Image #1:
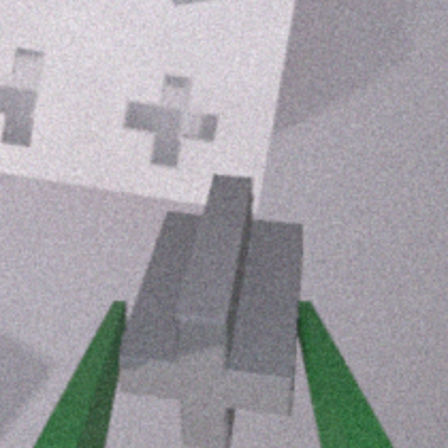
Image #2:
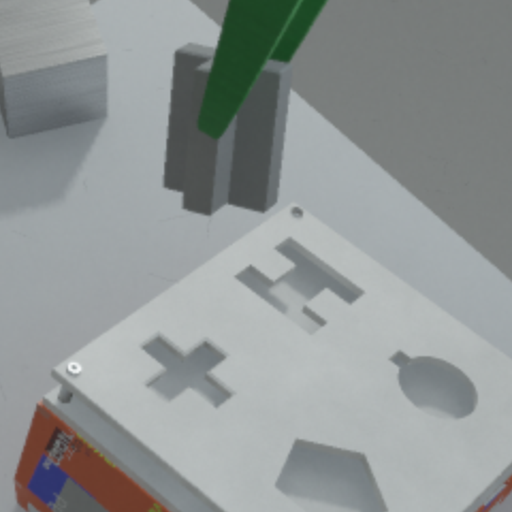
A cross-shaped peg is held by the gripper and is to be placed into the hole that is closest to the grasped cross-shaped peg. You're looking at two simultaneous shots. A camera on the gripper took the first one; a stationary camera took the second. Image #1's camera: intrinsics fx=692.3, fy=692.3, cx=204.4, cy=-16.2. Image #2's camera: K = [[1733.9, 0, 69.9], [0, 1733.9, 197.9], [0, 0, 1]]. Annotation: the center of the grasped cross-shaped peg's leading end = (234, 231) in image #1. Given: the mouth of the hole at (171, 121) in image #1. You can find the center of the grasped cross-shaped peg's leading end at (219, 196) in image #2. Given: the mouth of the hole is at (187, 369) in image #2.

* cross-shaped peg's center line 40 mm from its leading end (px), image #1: (209, 354)
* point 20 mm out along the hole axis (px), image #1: (171, 134)
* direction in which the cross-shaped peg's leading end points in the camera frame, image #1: [0.18, -0.34, 0.92]
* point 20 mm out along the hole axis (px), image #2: (201, 333)
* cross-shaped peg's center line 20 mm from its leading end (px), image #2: (225, 139)
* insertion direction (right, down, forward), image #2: [-0.22, 0.73, 0.65]
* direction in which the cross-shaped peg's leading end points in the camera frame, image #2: [-0.06, 0.93, 0.37]
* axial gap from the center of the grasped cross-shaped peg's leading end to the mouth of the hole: 95.1 mm
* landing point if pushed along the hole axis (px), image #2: (148, 386)
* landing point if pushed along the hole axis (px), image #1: (215, 138)
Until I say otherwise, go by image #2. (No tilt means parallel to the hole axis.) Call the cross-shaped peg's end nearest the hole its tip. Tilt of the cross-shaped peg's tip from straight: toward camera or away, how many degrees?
Toward, 17°
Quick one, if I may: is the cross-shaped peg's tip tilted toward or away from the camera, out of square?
Toward
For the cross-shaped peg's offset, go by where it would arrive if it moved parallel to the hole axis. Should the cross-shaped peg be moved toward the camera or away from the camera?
away from the camera
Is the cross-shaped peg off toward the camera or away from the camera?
toward the camera
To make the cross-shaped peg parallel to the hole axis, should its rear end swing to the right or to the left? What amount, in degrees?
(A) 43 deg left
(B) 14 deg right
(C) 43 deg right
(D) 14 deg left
B
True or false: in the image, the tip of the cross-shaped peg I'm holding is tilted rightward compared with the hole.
True
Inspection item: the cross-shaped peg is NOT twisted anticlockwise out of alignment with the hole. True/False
False
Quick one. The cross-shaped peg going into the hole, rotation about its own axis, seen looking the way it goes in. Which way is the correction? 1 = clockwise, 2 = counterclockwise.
1
